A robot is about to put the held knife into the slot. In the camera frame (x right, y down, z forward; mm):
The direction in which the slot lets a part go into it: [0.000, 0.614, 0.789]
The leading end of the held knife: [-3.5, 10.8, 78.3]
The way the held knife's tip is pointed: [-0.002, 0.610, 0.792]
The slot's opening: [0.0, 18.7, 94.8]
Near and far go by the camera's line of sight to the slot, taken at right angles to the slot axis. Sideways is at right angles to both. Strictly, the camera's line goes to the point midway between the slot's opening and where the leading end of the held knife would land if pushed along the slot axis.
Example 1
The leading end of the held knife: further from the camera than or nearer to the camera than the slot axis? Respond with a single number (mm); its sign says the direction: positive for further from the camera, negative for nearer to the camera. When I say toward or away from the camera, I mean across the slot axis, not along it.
-3.8
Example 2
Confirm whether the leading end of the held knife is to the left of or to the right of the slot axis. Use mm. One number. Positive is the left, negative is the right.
3.7
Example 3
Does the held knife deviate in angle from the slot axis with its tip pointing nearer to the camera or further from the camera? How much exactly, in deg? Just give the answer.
0°
